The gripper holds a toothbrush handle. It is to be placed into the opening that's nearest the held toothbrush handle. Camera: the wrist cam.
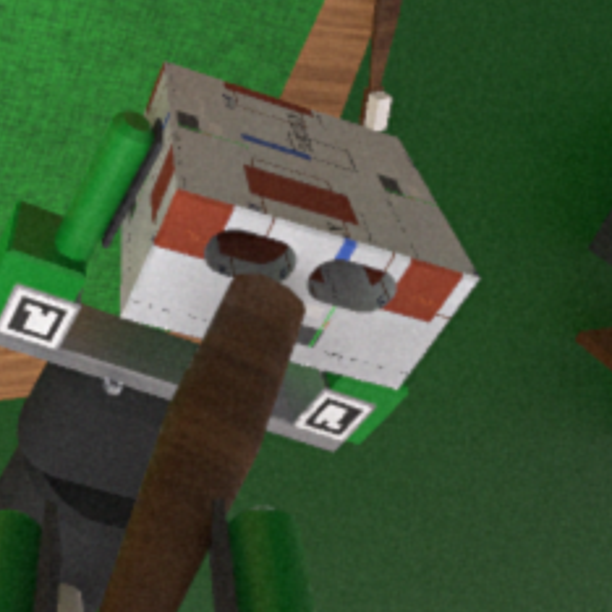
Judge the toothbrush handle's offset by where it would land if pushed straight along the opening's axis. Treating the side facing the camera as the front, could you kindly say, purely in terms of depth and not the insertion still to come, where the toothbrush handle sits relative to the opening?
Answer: Behind it
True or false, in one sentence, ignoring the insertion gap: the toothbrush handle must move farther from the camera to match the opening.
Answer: False, it must not move farther from the camera.
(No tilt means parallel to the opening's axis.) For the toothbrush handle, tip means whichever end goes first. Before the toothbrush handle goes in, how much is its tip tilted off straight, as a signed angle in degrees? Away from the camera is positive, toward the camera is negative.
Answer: +11.6°
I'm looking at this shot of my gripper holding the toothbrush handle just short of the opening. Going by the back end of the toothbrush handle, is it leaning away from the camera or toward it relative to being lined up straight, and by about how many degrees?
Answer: Toward the camera, 11.6°
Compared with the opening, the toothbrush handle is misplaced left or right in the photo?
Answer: Right
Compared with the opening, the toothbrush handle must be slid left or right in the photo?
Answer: Left
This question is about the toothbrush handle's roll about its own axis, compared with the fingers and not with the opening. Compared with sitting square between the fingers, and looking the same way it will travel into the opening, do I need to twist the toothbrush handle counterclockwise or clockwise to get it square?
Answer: counterclockwise
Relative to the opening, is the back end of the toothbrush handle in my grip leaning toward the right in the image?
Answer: No
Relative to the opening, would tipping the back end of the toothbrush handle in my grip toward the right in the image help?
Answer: Yes
